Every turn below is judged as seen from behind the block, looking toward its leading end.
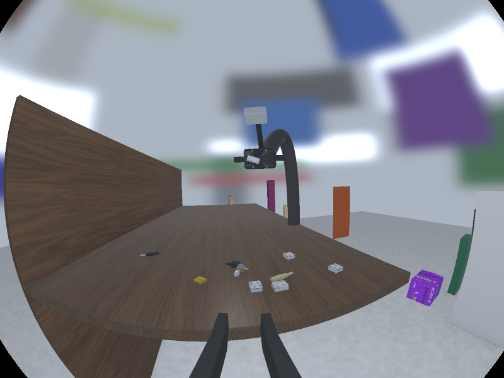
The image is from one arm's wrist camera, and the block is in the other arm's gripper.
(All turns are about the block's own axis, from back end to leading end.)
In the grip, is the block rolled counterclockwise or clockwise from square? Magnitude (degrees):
Counterclockwise, 20°
